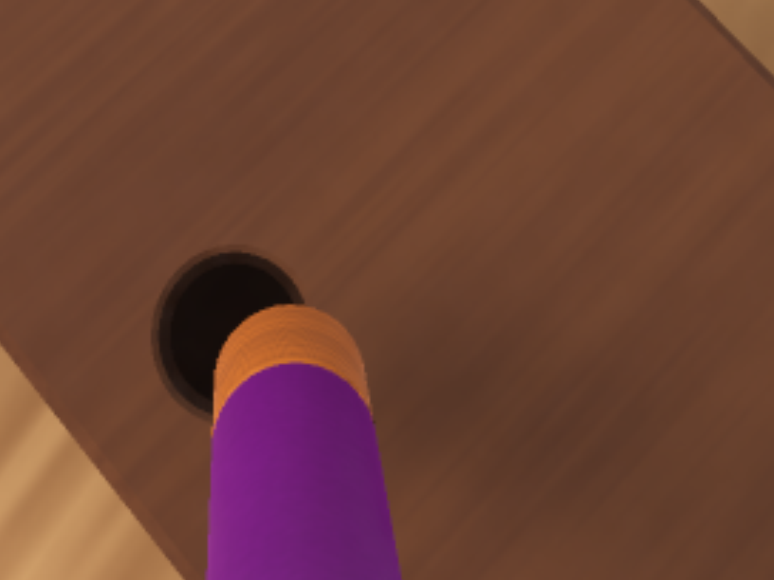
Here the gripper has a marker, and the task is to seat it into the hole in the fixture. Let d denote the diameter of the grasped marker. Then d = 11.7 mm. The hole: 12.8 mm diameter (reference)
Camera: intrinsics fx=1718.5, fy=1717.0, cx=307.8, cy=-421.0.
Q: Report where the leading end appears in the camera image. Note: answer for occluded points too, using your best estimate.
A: (289, 376)
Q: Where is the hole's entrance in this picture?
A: (234, 333)
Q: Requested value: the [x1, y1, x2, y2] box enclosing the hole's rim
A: [158, 252, 310, 417]
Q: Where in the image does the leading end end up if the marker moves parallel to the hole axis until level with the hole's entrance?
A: (286, 373)
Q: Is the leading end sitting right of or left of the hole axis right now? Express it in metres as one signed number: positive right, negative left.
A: 0.0044
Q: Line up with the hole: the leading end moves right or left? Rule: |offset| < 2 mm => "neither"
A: left
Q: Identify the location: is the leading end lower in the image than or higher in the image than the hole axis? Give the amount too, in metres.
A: 0.0031 m lower
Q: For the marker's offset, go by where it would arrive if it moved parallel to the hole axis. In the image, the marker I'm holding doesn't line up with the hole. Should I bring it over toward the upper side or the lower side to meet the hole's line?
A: upper
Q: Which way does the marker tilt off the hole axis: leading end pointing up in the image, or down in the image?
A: up
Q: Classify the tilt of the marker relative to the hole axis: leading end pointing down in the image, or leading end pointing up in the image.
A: up
